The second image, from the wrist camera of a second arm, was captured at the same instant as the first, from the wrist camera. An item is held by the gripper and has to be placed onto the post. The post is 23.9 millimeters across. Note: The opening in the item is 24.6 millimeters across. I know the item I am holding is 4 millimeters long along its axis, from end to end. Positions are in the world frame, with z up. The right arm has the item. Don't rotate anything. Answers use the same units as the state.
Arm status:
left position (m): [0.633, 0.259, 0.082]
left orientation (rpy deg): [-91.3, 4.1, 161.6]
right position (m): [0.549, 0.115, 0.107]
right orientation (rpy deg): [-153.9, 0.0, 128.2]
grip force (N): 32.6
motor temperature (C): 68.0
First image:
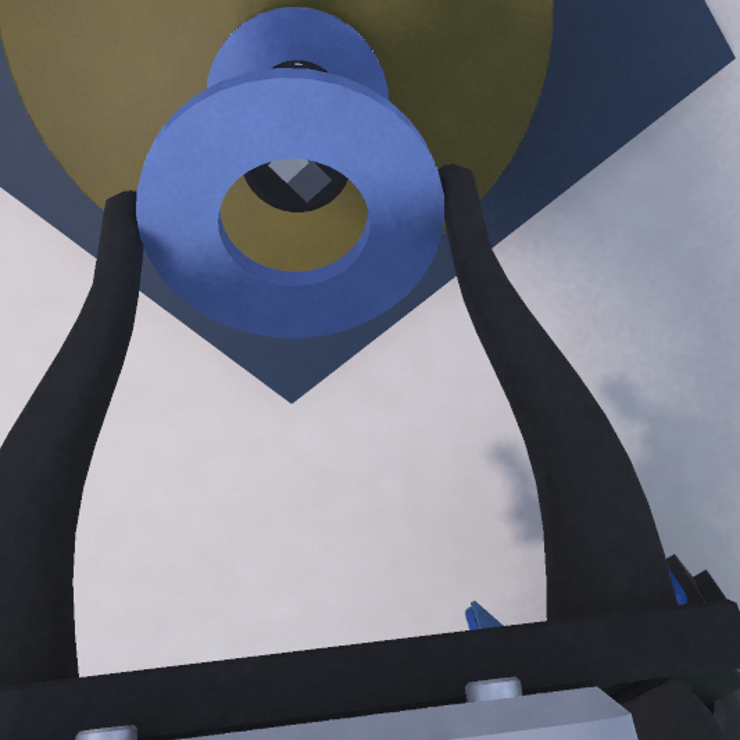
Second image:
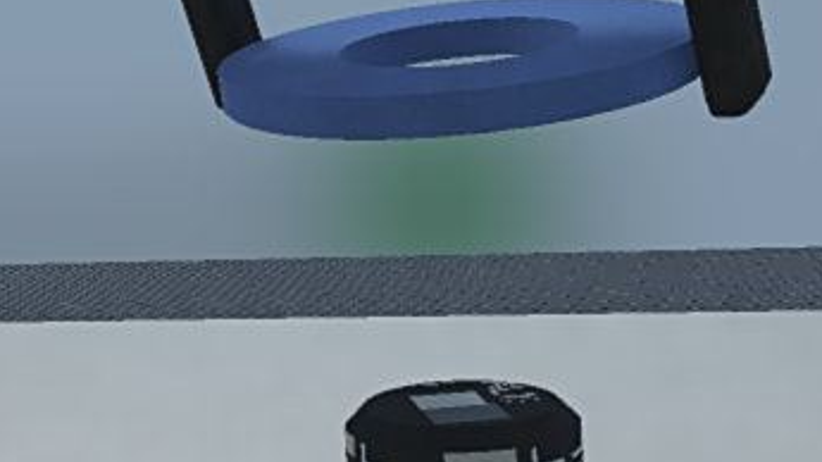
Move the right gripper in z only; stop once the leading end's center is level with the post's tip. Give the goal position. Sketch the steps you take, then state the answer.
Now at [0.549, 0.115, 0.107]
Move by [0.000, 0.000, -0.033]
x: 0.549 + 0.000 = 0.549
y: 0.115 + 0.000 = 0.115
z: 0.107 - 0.033 = 0.074
=> [0.549, 0.115, 0.074]
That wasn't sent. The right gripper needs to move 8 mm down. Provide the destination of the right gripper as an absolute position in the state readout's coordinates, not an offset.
[0.549, 0.115, 0.099]
